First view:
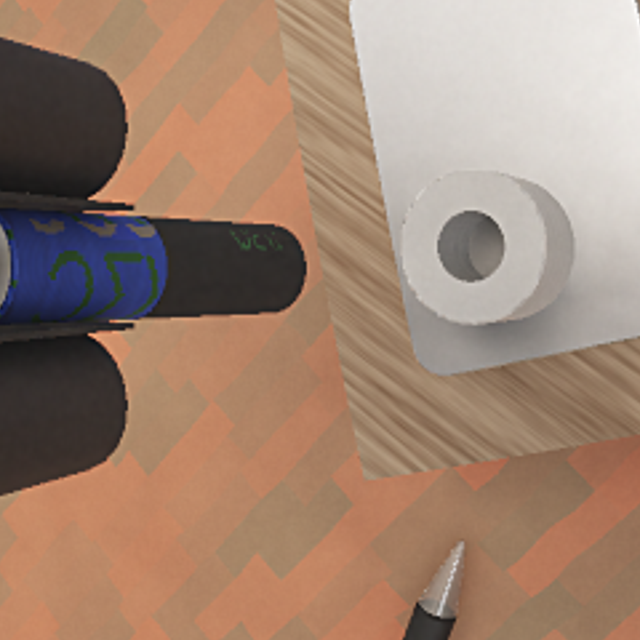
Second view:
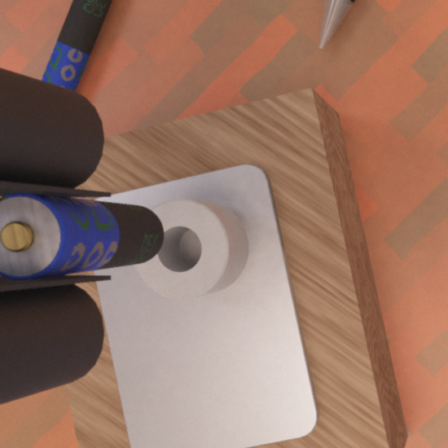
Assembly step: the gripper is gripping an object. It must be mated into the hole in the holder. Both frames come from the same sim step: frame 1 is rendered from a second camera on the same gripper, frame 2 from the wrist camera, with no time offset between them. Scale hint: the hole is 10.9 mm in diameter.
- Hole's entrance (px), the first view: (470, 246)
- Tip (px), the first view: (272, 268)
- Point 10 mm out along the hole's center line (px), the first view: (447, 244)
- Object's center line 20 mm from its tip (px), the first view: (158, 267)
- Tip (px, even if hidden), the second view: (134, 234)
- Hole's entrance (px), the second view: (179, 249)
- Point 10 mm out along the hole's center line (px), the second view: (162, 250)
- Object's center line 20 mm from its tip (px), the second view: (93, 235)
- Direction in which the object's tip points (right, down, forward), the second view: [-0.03, -0.01, 1.00]
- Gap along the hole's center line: 44.2 mm
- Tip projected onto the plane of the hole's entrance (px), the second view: (216, 234)
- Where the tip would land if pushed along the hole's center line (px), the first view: (415, 269)
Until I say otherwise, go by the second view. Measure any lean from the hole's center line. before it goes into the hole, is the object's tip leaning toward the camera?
no
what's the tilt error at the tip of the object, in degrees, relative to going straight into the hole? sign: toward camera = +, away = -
-7°
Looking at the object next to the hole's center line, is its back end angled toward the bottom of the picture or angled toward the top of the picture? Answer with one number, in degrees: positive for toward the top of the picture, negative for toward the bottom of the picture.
0
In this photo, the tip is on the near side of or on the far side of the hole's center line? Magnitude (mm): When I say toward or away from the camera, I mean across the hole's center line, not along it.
9.1 mm to the near side
